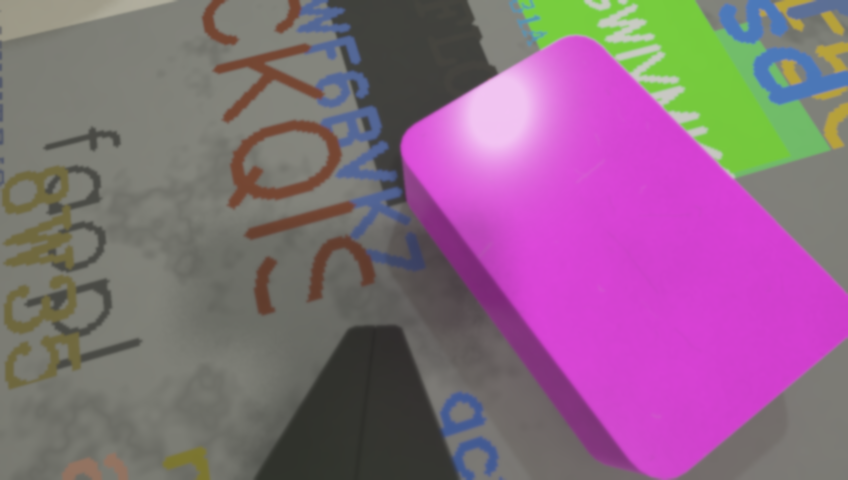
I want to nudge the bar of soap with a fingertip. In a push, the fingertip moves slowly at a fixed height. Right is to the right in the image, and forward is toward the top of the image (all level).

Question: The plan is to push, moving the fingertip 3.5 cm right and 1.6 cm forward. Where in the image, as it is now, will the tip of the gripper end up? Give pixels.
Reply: [551, 253]

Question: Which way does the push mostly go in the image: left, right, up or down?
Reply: right

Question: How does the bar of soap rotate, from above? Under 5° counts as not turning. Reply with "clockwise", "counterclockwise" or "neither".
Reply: neither

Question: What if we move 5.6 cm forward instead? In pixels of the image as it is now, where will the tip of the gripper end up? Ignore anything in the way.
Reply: [384, 86]

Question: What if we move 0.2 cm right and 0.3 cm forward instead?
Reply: [384, 315]

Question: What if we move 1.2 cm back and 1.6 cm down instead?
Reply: [382, 401]
